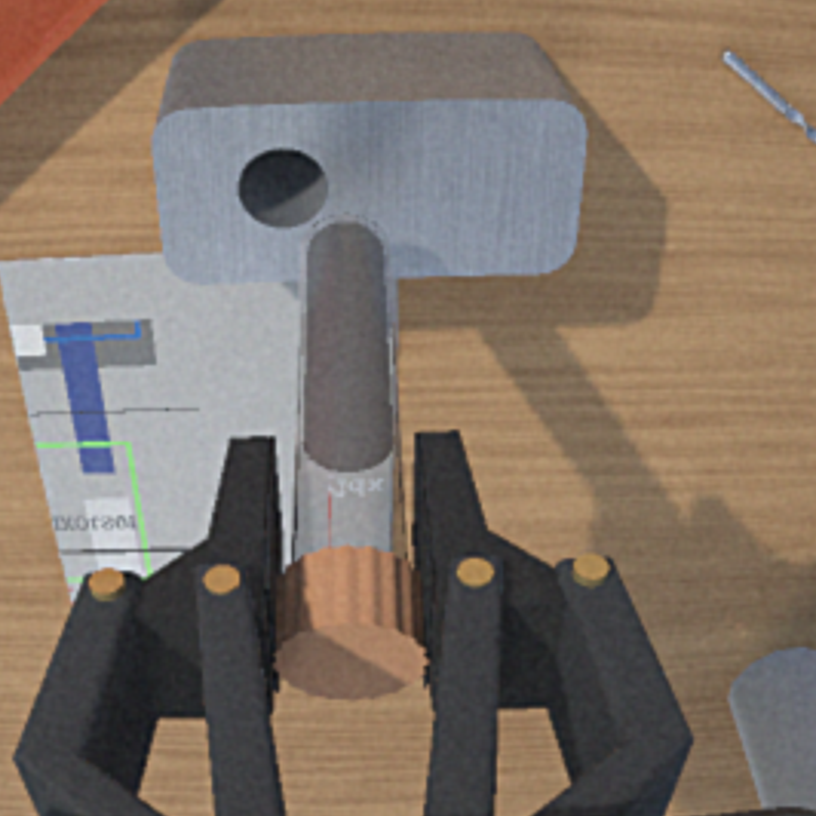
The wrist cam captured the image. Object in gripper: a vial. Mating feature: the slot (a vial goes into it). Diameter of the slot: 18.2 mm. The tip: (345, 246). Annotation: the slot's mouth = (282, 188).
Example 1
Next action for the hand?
Swing the vial's rear end 3° to the right and 9° nearer to the camera, pivoting on its tip. Move the vial 11.7 mm to the left and 6.1 mm nearer to the camera. Then slide it straight in.
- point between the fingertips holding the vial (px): (346, 490)
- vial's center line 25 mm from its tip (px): (346, 334)
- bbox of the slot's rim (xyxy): [237, 148, 327, 228]
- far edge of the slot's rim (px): (285, 228)
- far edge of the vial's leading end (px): (346, 276)
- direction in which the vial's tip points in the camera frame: [0.01, -0.74, 0.67]
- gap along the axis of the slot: 14.2 mm
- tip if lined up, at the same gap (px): (282, 221)
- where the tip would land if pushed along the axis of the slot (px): (342, 212)
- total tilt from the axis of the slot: 10°
